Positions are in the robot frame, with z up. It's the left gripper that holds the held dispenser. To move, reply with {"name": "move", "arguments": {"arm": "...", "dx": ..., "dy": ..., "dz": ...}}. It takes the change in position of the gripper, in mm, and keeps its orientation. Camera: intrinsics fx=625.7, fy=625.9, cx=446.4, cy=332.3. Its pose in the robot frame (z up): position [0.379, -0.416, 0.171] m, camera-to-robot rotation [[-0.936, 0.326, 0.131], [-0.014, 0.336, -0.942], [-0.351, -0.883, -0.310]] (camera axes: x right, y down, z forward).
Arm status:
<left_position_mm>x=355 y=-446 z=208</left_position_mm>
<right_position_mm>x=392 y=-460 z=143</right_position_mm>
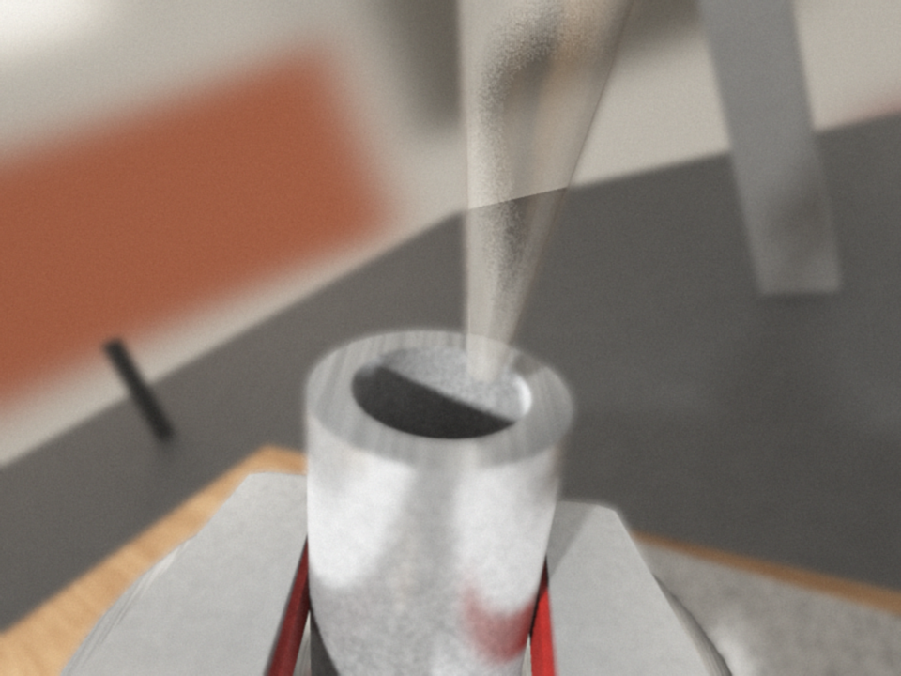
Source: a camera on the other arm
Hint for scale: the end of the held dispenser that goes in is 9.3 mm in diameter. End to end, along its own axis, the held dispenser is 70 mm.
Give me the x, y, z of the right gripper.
x=392 y=-460 z=143
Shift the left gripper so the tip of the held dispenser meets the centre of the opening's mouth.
{"name": "move", "arguments": {"arm": "left", "dx": 3, "dy": -2, "dz": -1}}
